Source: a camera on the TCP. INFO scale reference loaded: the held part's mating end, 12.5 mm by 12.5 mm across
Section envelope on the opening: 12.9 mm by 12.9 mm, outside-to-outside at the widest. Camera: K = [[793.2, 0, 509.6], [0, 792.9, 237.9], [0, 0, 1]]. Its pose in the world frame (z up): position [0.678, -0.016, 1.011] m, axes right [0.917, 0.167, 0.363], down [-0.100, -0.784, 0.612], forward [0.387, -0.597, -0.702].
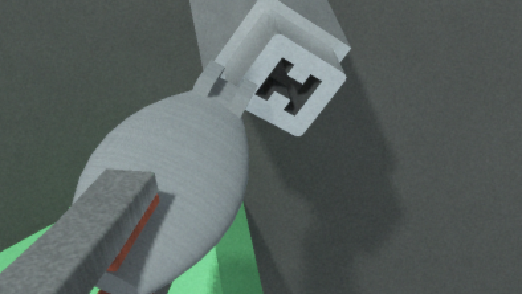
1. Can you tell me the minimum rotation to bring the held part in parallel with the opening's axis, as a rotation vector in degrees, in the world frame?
[0, 22, 0]

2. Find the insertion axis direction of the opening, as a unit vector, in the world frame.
[0.00, 0.00, -1.00]

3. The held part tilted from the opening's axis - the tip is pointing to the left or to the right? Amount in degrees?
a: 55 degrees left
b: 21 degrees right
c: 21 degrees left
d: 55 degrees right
b

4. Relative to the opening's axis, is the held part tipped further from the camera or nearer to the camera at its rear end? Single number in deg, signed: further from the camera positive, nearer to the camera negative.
-5

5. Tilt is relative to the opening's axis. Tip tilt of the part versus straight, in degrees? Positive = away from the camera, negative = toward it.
+5°

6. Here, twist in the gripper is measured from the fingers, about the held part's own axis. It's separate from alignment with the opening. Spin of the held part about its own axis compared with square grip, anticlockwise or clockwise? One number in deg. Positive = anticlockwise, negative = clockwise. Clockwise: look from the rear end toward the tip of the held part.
-29

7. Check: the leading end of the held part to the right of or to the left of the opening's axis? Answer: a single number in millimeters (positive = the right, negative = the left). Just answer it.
-16

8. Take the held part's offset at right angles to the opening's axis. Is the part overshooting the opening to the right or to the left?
left

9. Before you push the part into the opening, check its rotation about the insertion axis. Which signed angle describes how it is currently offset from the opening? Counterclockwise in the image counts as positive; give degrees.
+10°

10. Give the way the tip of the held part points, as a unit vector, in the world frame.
[0.37, 0.00, -0.93]

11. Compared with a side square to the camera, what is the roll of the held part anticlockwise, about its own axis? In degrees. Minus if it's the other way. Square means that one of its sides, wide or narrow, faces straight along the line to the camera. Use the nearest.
4

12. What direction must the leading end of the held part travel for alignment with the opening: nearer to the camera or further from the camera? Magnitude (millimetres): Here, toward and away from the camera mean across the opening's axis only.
Further, 5 mm

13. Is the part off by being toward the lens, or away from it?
Toward the lens, 5 mm.

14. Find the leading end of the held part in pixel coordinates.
(226, 90)

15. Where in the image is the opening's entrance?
(288, 87)

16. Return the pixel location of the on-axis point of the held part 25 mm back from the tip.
(195, 139)

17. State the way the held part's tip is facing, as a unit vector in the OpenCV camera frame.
[0.00, -0.61, 0.79]

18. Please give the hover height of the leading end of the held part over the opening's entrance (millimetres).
4 mm

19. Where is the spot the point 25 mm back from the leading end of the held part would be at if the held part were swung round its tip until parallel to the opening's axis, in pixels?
(237, 141)

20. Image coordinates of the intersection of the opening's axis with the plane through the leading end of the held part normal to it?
(291, 94)

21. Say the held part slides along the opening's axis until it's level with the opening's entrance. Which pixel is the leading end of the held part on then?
(224, 82)
